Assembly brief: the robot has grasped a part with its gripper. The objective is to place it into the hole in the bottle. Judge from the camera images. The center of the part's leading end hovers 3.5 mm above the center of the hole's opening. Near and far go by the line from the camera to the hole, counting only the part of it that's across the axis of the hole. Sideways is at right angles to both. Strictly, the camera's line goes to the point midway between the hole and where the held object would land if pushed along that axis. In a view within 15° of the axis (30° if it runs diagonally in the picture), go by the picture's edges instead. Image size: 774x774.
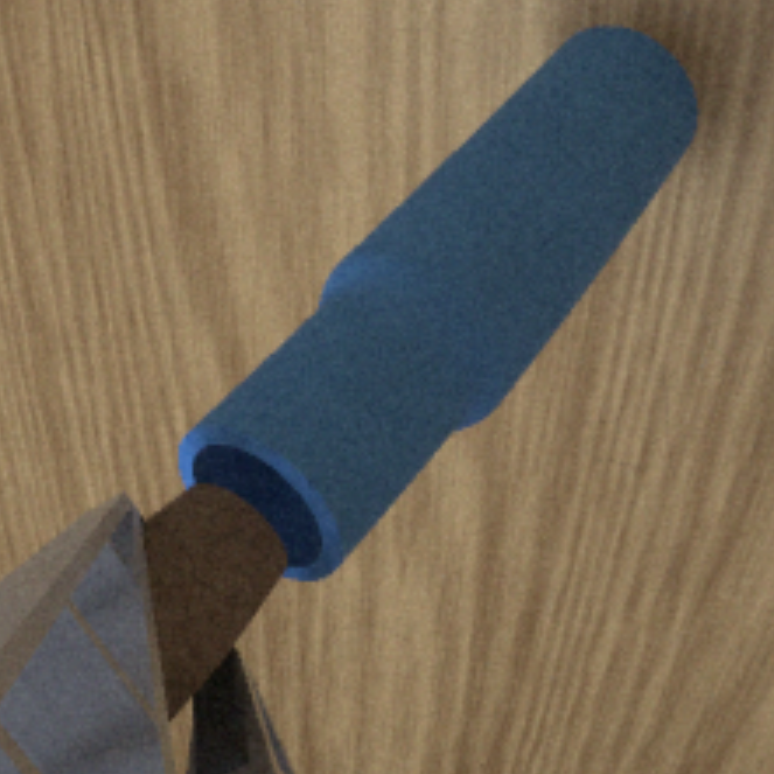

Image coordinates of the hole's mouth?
(255, 507)
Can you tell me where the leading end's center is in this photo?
(235, 531)
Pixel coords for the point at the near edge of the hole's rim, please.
(284, 477)
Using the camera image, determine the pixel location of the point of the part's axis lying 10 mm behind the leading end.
(185, 583)
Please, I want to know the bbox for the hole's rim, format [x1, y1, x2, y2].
[192, 444, 322, 567]
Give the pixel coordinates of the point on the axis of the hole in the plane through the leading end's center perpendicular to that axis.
(238, 525)
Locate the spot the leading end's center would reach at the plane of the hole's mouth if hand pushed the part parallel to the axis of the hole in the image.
(252, 514)
